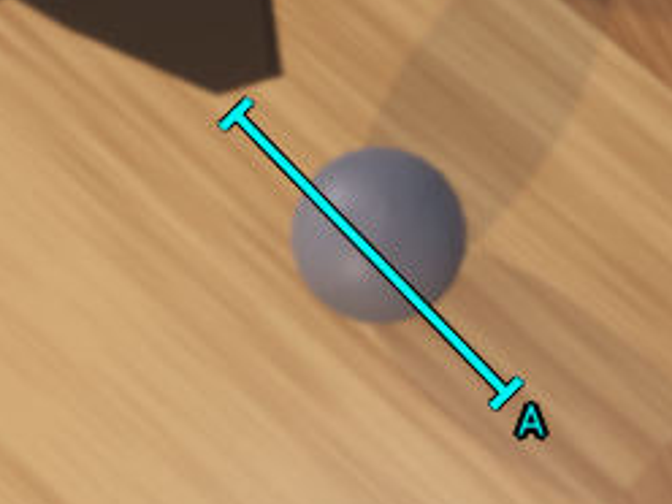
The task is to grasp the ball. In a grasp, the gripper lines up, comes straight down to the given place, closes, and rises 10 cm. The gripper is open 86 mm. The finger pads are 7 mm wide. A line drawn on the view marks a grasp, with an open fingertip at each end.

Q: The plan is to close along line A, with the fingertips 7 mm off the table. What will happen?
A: It's held firmly, and lifts cleanly.
